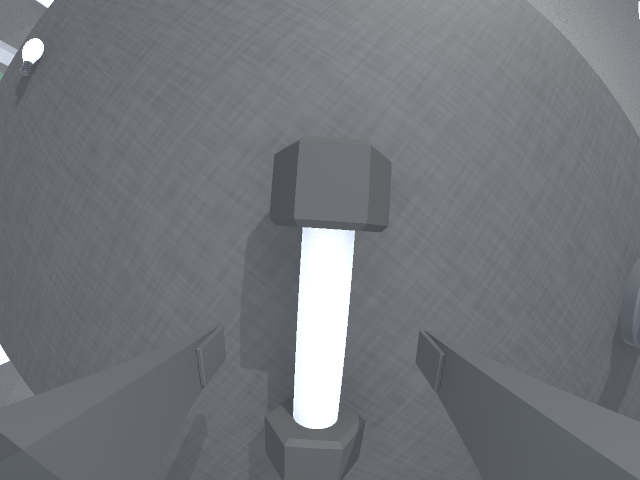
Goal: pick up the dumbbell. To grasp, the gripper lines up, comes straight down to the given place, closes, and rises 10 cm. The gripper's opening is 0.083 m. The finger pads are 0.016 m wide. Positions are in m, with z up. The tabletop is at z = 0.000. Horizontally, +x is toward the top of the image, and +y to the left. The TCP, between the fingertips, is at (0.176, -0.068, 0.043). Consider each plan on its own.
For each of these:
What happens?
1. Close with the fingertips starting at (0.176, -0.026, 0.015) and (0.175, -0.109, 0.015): It's held firmly, and lifts cleanly.
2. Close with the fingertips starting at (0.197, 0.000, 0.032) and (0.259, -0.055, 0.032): A finger hits the dumbbell on the way in.
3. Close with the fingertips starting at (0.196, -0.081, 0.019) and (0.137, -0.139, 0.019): A finger hits the dumbbell on the way in.
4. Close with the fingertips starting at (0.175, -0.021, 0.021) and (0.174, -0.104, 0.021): It's held firmly, and lifts cleanly.
